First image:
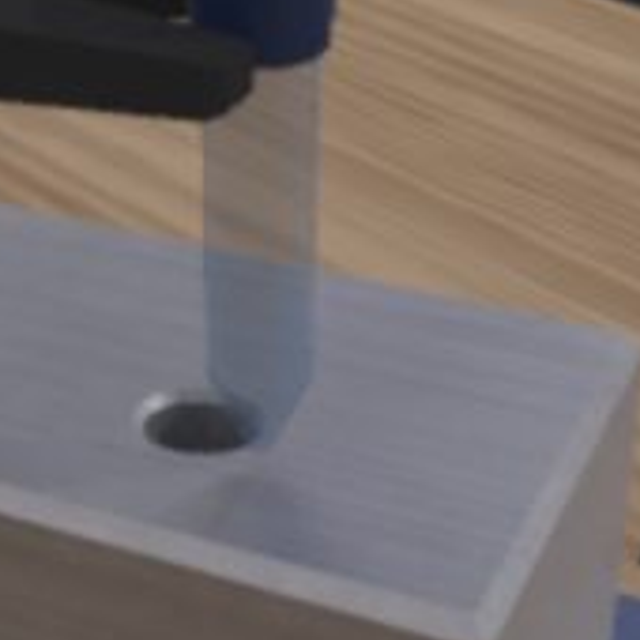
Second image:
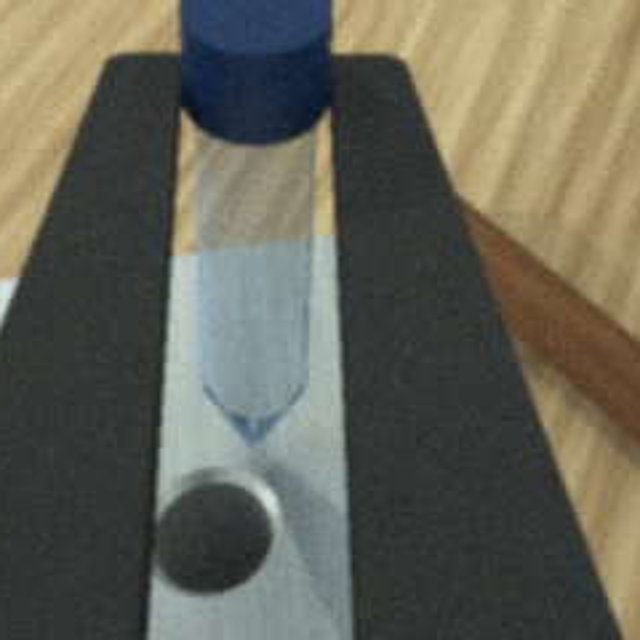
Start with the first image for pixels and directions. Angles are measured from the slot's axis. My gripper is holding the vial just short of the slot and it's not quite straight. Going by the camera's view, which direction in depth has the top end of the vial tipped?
Toward the camera

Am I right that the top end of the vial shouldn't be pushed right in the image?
No

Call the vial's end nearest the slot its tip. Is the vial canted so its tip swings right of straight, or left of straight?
Right

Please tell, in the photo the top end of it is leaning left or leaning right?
left

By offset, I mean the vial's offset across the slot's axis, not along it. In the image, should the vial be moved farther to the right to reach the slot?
No

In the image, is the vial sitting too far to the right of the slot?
Yes

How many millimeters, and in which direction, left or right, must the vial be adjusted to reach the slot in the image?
6.1 mm, left

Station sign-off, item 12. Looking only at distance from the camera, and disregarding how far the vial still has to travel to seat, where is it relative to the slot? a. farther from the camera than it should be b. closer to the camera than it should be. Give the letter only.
b
